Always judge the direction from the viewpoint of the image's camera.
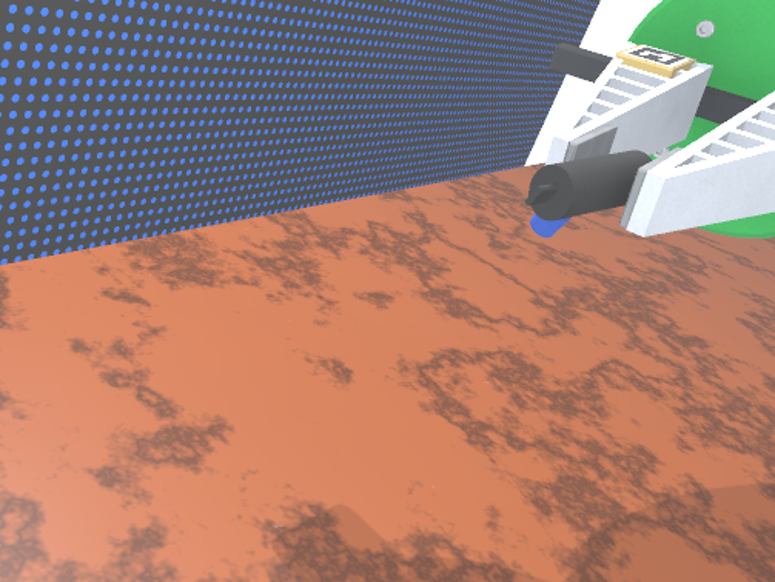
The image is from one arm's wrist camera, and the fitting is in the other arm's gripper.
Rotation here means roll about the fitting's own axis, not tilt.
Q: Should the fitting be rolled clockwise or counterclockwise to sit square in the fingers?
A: Counterclockwise
